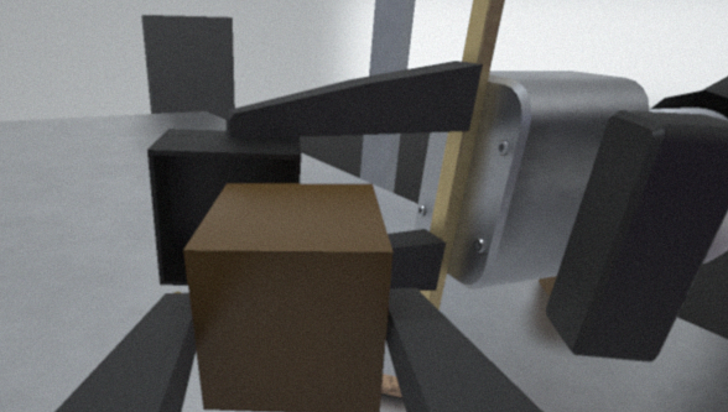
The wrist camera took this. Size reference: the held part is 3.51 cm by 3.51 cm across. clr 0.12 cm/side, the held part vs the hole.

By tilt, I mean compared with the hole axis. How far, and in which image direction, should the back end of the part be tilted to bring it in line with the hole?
5° to the right
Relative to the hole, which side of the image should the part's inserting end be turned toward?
Left
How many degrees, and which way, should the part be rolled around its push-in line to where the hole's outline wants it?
3° clockwise.
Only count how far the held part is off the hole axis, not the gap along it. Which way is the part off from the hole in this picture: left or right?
right
